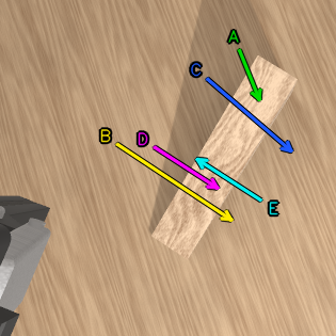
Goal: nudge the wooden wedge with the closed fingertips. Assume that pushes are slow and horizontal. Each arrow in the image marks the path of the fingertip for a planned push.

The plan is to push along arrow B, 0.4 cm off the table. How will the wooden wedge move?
It slides, and turns counterclockwise by about 35° (seen from above).
